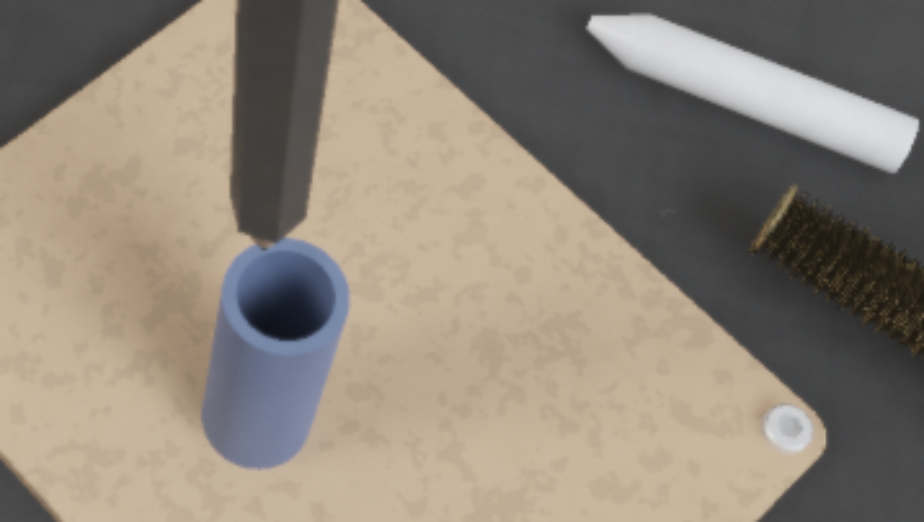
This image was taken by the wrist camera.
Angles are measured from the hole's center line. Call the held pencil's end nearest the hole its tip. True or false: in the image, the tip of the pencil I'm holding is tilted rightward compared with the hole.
True

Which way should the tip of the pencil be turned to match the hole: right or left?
Left

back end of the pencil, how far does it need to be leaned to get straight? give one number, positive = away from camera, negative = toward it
+7.8°

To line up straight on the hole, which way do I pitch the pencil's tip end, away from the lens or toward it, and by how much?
Toward the lens, 7.8°

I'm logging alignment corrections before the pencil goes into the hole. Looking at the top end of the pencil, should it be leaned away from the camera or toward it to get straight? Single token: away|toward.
away

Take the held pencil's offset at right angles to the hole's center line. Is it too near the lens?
No

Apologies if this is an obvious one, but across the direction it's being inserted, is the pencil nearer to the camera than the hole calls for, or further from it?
further

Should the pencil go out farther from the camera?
No

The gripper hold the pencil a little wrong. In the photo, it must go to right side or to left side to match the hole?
Right side

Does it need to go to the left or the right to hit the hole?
right

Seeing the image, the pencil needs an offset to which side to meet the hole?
The right
